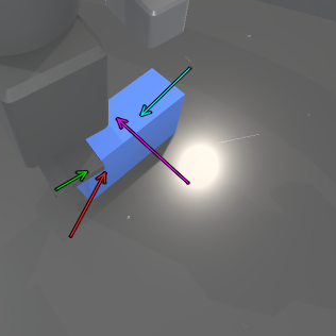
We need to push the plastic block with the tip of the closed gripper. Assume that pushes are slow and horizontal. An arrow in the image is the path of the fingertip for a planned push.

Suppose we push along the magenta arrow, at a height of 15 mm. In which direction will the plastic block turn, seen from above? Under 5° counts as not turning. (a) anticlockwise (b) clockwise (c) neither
a
